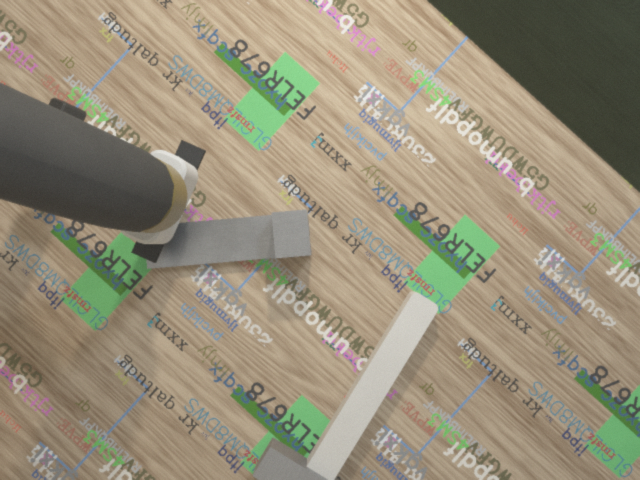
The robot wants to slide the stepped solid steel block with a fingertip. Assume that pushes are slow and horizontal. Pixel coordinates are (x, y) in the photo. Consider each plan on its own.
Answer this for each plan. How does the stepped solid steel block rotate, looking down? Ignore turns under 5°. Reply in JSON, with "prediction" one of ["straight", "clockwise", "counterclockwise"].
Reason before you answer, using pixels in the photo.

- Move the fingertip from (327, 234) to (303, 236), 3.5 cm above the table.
Center of mass: (254, 237)
Looking along the push, its line passes 0.3 cm left of the center of mass.
That leaves almost no lever to turn it.
Answer: {"prediction": "straight"}

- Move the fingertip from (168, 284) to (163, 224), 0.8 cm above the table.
Center of mass: (254, 237)
Looking along the push, its line passes 8.8 cm left of the center of mass.
Pushing on the left turns it clockwise.
Answer: {"prediction": "clockwise"}

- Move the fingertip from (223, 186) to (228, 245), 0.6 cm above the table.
Center of mass: (254, 237)
Looking along the push, its line passes 2.7 cm right of the center of mass.
Pushing on the right turns it counterclockwise.
Answer: {"prediction": "counterclockwise"}

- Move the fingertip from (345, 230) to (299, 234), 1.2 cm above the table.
Center of mass: (254, 237)
Looking along the push, its line passes 0.1 cm left of the center of mass.
That leaves almost no lever to turn it.
Answer: {"prediction": "straight"}

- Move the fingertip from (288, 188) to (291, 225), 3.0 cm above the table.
Center of mass: (254, 237)
Looking along the push, its line passes 3.7 cm left of the center of mass.
Pushing on the left turns it clockwise.
Answer: {"prediction": "clockwise"}
